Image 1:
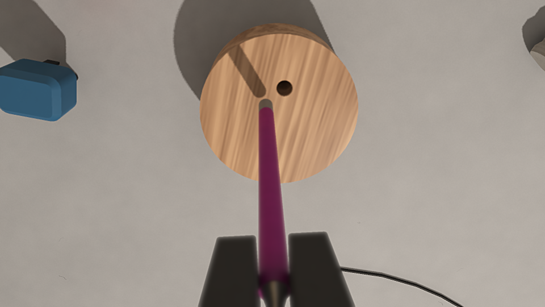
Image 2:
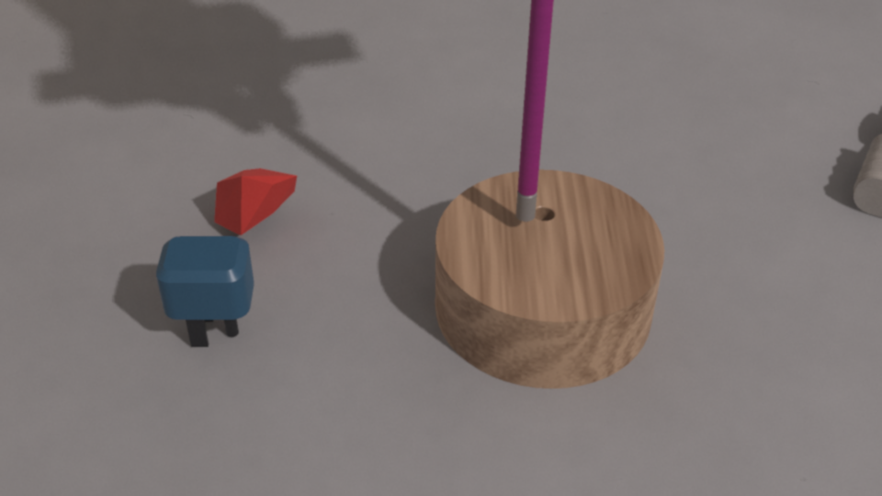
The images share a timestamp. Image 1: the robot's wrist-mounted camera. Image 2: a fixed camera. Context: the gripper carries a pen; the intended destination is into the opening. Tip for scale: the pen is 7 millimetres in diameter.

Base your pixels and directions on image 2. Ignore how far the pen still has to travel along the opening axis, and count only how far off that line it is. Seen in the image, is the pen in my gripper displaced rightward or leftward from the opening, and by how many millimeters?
Leftward, 6.6 mm

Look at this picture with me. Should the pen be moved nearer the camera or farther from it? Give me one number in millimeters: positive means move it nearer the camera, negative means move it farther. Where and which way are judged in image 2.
-9.5 mm
